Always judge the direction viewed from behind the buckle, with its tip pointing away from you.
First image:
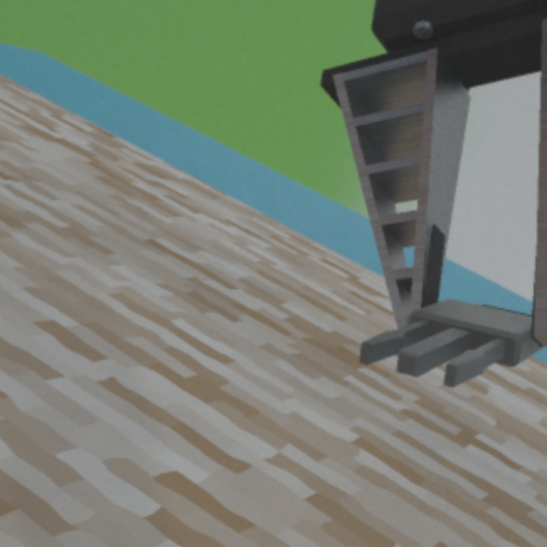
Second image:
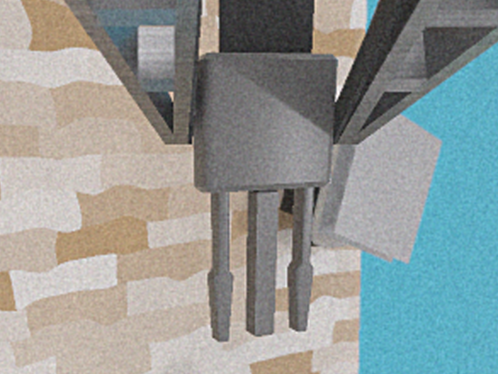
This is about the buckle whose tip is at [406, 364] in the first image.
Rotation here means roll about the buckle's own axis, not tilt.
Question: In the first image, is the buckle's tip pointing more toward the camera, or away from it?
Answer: Toward

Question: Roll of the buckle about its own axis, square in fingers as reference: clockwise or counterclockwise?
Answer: Counterclockwise

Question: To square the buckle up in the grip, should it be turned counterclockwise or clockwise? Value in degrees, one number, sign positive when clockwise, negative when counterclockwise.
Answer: 18.0
